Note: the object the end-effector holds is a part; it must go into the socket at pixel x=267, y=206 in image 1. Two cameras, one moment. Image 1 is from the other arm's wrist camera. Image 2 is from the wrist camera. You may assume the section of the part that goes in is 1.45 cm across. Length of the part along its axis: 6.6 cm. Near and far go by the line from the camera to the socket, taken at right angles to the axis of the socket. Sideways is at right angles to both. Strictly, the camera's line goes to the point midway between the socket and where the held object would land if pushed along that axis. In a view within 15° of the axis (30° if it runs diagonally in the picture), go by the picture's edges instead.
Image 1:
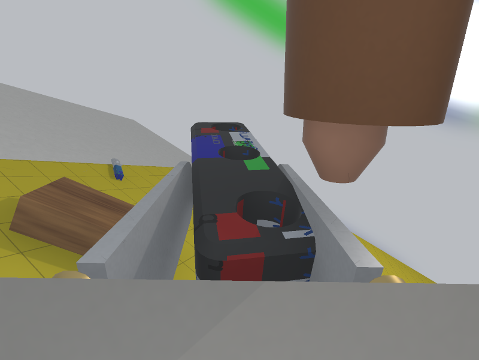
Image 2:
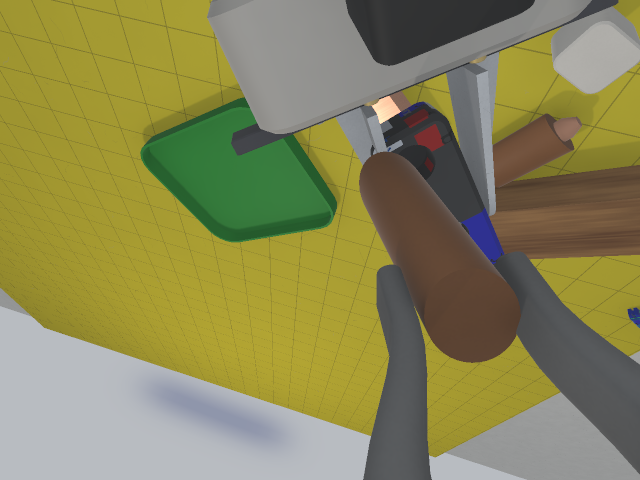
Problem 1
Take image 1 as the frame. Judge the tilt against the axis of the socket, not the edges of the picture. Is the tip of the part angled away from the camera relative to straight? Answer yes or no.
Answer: no
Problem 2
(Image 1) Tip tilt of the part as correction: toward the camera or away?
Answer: As correction, the tip should be tilted 5° away from the camera.
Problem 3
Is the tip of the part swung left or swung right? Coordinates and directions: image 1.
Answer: It's swung right.
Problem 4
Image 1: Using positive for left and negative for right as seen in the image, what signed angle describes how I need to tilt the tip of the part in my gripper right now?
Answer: 6°
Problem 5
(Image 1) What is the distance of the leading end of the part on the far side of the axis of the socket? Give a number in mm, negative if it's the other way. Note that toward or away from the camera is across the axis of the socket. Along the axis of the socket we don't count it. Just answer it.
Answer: -1
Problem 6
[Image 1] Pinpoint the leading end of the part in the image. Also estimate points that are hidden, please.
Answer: (337, 177)
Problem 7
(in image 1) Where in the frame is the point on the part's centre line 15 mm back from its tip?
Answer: (346, 98)
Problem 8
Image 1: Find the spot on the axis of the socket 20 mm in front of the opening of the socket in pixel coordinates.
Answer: (277, 121)
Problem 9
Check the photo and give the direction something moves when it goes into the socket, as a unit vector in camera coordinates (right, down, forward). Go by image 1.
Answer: [-0.05, 0.89, 0.45]
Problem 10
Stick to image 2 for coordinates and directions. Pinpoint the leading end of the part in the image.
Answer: (383, 177)
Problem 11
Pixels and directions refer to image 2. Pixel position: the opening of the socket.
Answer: (414, 165)
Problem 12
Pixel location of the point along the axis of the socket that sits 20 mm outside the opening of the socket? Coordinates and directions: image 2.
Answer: (429, 187)
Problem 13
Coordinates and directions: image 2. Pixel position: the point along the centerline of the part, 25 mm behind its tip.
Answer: (408, 217)
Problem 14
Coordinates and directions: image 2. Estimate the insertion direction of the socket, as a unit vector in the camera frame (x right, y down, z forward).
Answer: [-0.05, -0.52, 0.85]
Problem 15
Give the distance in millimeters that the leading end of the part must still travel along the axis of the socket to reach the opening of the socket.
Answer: 10 mm
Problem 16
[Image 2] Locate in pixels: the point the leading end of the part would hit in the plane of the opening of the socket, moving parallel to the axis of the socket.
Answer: (378, 166)
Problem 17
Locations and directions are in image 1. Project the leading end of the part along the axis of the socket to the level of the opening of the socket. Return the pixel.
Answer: (326, 220)
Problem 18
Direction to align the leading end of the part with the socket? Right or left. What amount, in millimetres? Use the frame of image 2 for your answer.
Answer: Right, 11 mm
